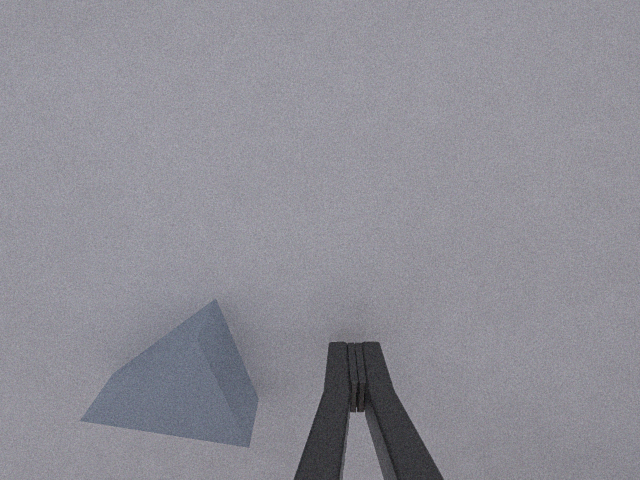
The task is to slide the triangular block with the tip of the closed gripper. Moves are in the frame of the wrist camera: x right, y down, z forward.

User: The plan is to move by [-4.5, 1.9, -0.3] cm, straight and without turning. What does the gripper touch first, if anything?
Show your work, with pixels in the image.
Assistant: Path of the gripper's tip: [353, 357] to [234, 410]
Height above the table: 0.9 cm to 2.1 cm
After 3.8 cm, a finger hits the triangular block at [235, 422].
Answer: The triangular block

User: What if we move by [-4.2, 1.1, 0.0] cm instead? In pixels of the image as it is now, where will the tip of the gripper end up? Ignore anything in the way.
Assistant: [245, 384]
